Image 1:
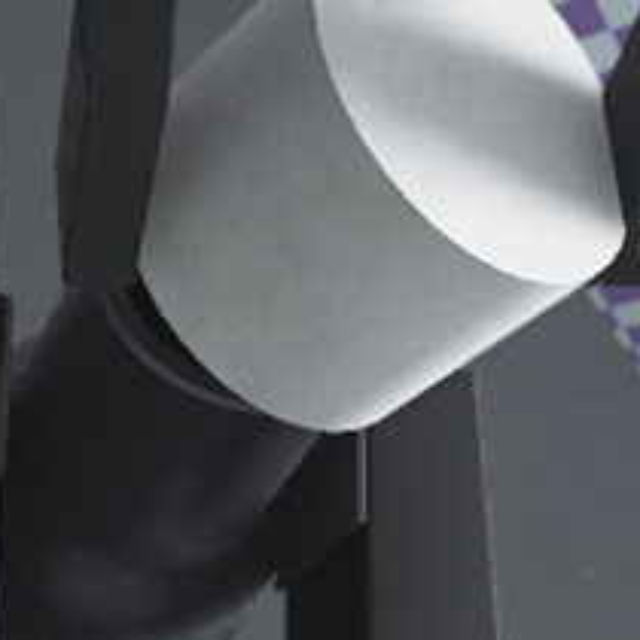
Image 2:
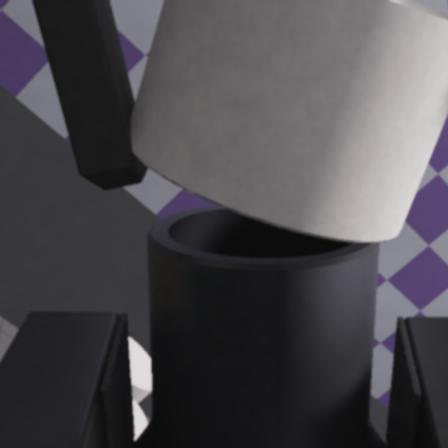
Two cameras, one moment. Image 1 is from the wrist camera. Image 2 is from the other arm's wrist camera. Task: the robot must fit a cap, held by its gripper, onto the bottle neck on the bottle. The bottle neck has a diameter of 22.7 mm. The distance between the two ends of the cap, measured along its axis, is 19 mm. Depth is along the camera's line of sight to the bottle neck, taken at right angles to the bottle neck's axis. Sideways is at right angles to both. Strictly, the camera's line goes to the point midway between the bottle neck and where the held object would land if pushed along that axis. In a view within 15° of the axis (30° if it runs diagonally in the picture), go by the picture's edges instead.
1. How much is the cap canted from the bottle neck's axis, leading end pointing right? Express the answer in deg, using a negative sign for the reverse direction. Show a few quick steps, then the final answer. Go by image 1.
Leading end at [272, 259]
10 mm back along its center line: [374, 176]
If it were straight, that would be at [333, 160]
The difference has a component of 43.2 px right
At about 15.37 px/mm, that's 43.2 / 15.37 = 2.8 mm
Its rear end leans asin(2.8 / 10) = 16° that way, so its leading end points left
=> -16
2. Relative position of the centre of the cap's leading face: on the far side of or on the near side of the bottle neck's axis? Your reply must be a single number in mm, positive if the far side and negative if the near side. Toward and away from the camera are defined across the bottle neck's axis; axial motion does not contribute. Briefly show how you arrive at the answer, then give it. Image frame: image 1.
Image 1: leading end at [272, 259], bottle neck at [240, 278]
Image 2: leading end at [264, 182], bottle neck at [263, 230]
Let g be the gap along the axis, d the offset away from image 1's camera, and s the offset to the right in image 1
s ≈ 1.2 mm
In image 1 it looks 2.1 mm out along the axis: 0.7 g + 0.71 d = 2.1
In image 2 it looks 4.4 mm out along the axis: 0.96 g + 0.24 d - 0.12 s = 4.4
Solving: g = 5.3 mm, d = -2.3 mm
=> -2.3
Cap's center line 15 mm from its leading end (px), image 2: [319, 22]
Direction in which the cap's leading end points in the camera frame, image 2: [-0.32, 0.87, 0.37]
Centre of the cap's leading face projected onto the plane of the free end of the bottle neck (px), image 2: [263, 237]
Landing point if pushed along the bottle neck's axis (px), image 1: [242, 307]
